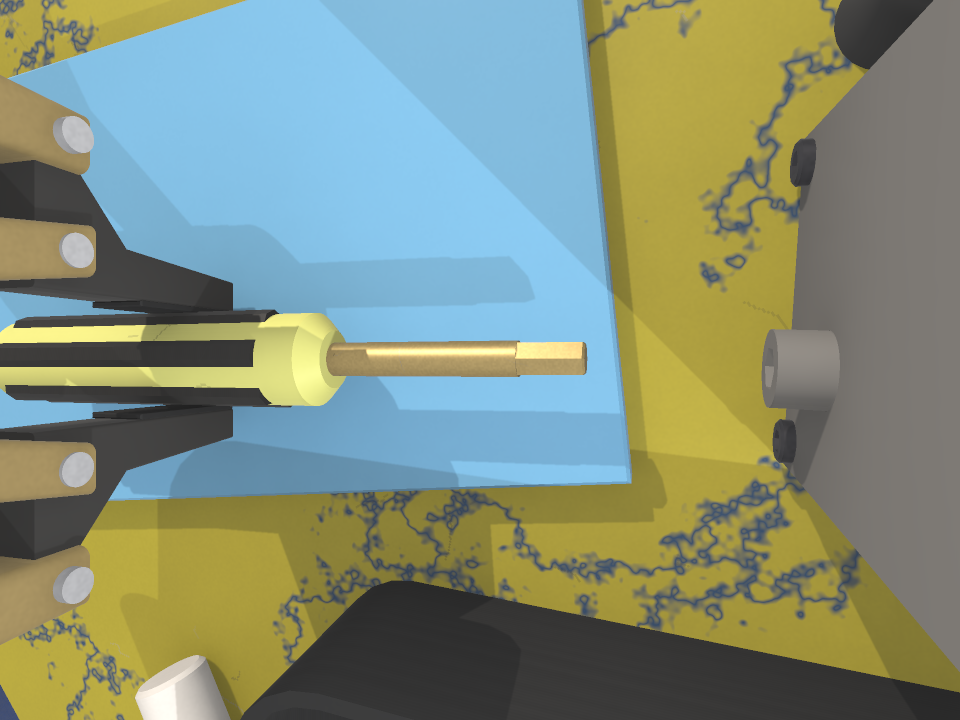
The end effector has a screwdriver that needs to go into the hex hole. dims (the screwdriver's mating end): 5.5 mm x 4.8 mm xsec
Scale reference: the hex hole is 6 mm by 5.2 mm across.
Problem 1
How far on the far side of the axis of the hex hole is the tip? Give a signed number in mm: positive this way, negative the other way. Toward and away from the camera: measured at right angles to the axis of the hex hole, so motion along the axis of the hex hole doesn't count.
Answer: 2.9
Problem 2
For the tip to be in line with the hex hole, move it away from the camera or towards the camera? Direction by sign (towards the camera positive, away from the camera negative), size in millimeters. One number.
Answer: 2.9
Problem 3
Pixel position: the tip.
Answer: [585, 358]
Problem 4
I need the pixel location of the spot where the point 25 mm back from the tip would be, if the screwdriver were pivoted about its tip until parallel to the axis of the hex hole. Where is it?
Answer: [426, 352]
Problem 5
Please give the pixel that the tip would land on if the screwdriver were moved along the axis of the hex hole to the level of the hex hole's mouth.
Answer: [765, 365]
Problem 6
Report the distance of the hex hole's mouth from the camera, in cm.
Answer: 8.4 cm
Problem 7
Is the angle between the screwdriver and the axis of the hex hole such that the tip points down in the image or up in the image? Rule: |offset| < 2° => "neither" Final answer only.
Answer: Up
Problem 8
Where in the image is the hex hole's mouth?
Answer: [769, 368]
